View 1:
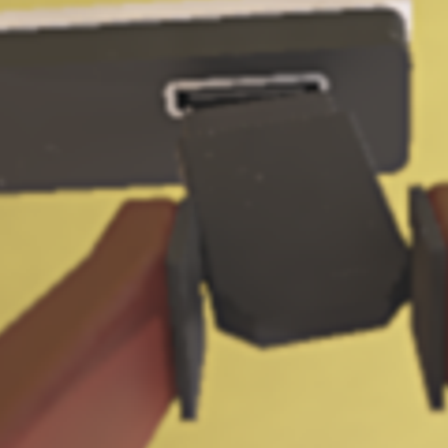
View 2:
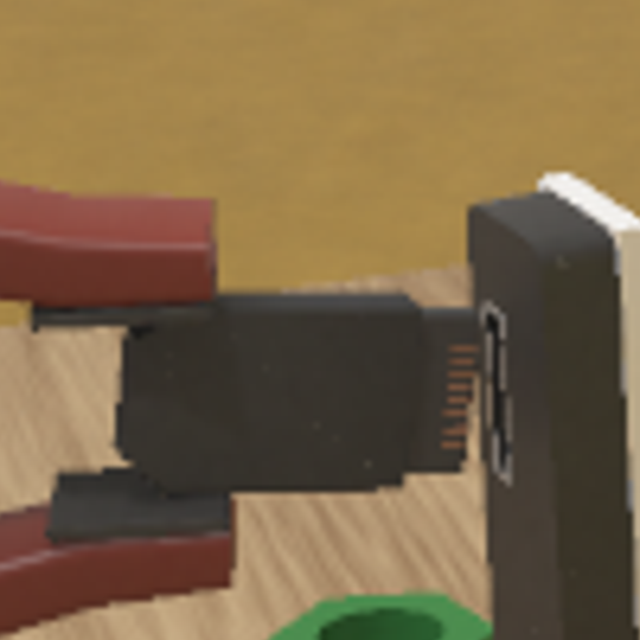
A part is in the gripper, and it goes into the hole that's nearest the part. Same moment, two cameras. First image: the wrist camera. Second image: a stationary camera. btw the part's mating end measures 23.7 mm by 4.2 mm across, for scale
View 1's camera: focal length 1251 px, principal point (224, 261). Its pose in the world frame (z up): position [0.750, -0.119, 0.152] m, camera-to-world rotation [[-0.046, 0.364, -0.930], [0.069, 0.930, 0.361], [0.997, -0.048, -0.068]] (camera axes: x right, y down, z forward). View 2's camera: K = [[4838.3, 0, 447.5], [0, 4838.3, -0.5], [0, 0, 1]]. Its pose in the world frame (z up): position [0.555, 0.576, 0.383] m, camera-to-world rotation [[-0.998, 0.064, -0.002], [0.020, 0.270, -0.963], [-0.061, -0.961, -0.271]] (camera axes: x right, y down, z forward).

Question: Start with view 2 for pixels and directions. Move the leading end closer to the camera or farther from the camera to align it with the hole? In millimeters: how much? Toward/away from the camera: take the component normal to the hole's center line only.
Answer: Farther, 0.4 mm
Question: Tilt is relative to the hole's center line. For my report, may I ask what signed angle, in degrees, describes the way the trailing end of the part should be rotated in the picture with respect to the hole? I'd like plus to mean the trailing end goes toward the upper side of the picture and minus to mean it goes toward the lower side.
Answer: -10°
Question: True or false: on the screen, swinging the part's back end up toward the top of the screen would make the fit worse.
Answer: True
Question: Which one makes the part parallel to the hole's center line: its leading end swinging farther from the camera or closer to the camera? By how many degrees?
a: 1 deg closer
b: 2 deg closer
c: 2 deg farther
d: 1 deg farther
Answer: b
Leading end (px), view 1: (254, 111)
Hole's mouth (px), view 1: (246, 95)
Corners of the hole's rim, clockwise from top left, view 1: (171, 88), (320, 79), (321, 103), (175, 111)
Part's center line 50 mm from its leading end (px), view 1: (321, 319)
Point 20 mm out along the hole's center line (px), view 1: (246, 172)
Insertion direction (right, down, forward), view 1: [0.02, -0.68, 0.73]
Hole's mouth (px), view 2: (498, 392)
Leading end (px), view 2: (468, 389)
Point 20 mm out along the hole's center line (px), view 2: (367, 419)
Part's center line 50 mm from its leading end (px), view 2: (131, 393)
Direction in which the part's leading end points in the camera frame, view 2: [0.93, 0.02, 0.37]
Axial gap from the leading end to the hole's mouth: 4.5 mm
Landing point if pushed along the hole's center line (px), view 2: (497, 384)
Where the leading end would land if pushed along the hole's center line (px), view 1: (254, 94)
